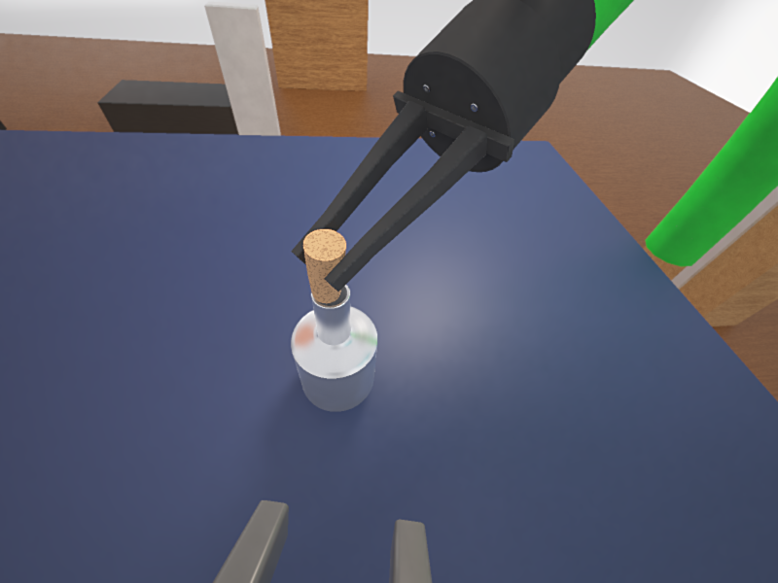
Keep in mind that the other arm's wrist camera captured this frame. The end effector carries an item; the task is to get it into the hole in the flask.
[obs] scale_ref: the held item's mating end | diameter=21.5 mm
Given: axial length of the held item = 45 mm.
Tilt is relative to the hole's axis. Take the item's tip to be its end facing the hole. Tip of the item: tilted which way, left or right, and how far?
3° to the left
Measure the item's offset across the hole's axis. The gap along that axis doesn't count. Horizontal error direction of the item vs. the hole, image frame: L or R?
L
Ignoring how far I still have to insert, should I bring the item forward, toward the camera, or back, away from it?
I should bring it back.
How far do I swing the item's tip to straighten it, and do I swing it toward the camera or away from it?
6°, toward the camera
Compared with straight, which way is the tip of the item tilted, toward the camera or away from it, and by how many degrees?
Away from the camera, 6°
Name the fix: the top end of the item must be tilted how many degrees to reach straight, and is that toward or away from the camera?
6 degrees away from the camera
